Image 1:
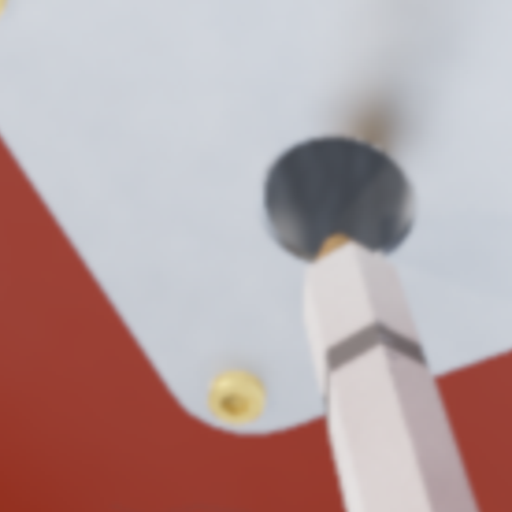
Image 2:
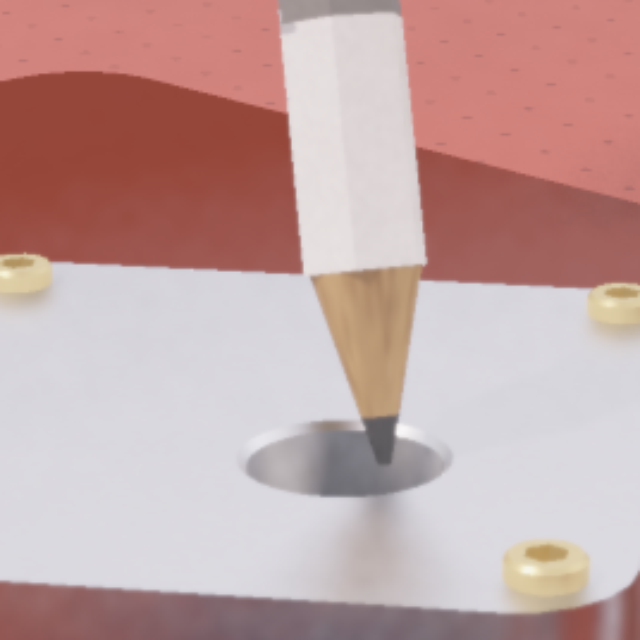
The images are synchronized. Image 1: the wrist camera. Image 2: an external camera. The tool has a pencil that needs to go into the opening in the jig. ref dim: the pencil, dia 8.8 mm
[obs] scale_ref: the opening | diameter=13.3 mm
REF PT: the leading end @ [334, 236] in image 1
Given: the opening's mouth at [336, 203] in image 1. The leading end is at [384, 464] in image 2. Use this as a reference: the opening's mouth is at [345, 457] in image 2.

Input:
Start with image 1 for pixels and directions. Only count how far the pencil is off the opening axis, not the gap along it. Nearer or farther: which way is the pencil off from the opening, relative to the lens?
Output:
Farther
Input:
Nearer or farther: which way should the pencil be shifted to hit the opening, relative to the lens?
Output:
Nearer
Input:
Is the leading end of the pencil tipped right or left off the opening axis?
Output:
left
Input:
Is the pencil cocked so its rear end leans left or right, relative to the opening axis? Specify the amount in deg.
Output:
right, 9 degrees
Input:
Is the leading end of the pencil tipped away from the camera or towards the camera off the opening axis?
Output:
away
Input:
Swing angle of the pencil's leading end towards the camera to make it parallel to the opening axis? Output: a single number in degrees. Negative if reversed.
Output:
17
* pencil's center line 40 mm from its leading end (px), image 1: [388, 430]
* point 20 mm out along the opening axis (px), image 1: [311, 346]
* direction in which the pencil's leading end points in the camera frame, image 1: [-0.22, -0.21, 0.95]
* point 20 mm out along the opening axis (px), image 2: [344, 170]
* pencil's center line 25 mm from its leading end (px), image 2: [348, 91]
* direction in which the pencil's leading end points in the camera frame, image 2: [0.10, 0.99, -0.06]
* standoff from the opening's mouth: 0.3 mm
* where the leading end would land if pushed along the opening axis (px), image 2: [384, 468]
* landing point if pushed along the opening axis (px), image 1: [334, 234]
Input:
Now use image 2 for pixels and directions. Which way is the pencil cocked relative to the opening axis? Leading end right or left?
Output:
right
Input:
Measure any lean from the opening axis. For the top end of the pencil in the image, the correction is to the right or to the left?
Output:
right
